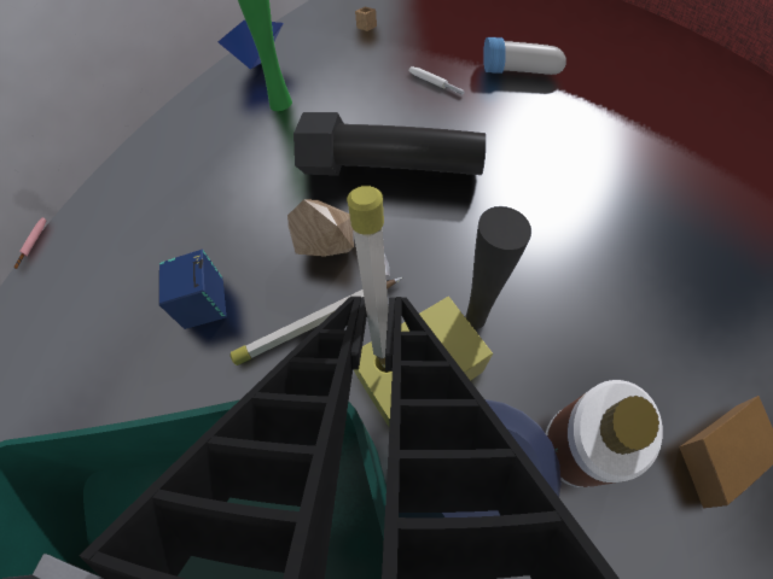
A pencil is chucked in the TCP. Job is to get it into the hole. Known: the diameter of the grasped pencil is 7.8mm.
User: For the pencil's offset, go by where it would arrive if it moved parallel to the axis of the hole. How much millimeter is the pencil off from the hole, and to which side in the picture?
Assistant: 1 mm to the left

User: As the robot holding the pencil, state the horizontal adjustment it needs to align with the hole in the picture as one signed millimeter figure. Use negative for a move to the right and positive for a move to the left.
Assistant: -1 mm

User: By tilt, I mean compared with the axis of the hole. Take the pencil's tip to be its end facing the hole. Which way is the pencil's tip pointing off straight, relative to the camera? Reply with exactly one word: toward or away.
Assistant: toward

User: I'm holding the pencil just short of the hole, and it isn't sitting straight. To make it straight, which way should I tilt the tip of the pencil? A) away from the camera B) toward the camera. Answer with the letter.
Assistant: A

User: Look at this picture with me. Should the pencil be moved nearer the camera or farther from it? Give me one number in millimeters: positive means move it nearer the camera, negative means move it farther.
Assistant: -3 mm

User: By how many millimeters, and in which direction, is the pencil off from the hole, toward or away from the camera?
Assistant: 3 mm toward the camera
